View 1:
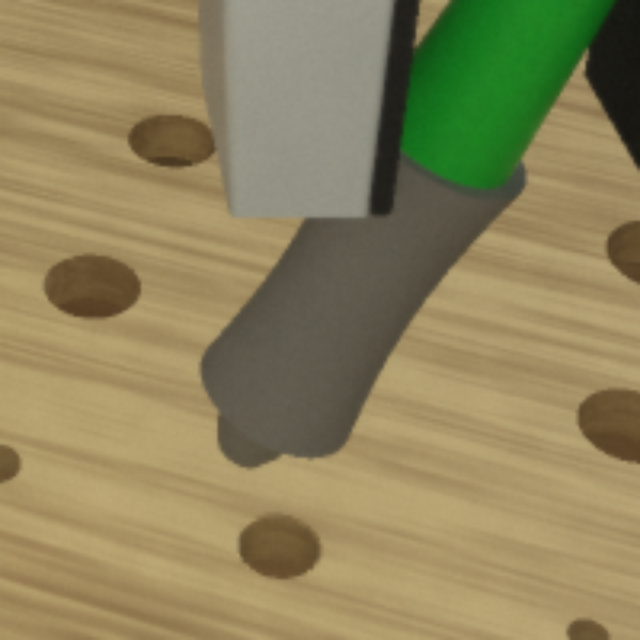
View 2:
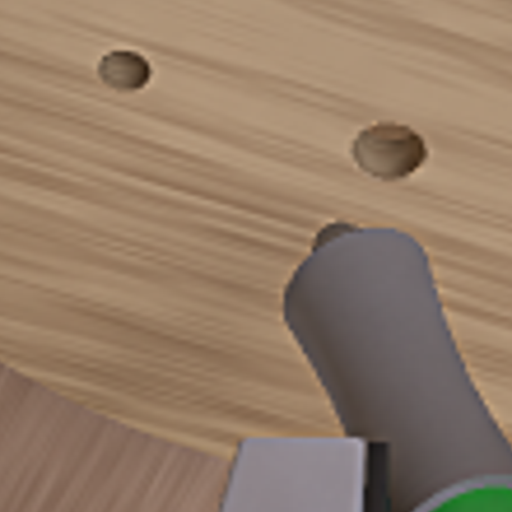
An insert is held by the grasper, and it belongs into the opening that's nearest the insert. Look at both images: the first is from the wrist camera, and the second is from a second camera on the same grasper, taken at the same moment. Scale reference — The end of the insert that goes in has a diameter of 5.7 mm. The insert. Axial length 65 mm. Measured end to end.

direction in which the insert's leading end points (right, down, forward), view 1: [-0.37, 0.73, 0.58]
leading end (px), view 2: (335, 239)
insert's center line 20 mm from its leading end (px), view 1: (363, 261)
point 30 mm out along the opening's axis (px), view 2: (369, 428)
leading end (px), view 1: (240, 449)
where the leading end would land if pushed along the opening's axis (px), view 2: (344, 151)
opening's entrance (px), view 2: (388, 153)
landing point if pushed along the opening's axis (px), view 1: (229, 544)
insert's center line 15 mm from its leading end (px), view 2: (392, 369)
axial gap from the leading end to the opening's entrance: 0.0108 m
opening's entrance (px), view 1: (278, 545)
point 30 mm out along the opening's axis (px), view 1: (319, 259)
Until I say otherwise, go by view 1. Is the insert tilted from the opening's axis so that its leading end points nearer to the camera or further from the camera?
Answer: nearer
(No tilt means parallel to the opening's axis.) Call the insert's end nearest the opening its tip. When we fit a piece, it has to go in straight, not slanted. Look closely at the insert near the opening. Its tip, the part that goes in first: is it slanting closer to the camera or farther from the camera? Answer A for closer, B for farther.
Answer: A
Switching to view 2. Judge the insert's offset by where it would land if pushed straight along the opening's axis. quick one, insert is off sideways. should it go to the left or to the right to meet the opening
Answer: to the right
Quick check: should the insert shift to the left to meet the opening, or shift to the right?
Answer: It should shift to the right.
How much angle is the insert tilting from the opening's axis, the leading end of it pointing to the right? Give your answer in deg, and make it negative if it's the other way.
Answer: -21
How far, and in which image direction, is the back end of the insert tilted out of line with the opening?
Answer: 21° to the right
